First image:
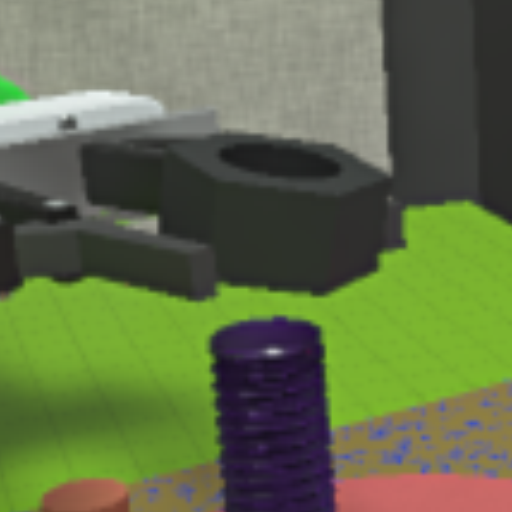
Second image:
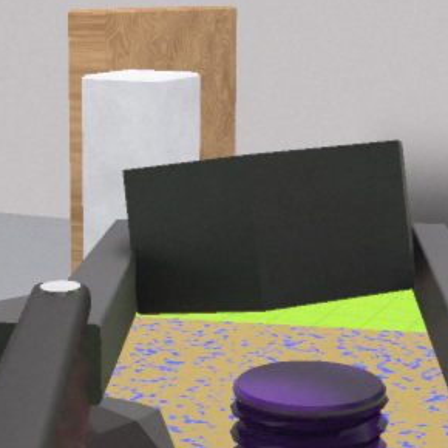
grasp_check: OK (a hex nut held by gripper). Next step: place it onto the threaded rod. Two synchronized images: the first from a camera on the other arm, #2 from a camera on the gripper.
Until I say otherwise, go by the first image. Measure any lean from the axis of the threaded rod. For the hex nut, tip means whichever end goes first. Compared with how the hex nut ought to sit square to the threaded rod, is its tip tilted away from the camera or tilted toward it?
Away from the camera
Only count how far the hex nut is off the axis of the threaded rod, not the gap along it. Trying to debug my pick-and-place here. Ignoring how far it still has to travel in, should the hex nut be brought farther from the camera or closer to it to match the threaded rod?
Closer
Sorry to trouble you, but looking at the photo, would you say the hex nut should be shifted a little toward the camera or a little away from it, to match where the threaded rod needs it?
toward
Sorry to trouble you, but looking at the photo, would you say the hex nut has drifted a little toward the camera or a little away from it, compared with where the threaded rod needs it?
away
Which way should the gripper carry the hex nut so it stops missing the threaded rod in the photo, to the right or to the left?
It should carry it to the left.
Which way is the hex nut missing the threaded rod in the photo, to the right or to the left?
It's missing it to the right.
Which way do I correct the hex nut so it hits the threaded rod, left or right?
left
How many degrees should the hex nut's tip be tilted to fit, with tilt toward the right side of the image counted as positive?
10.7°
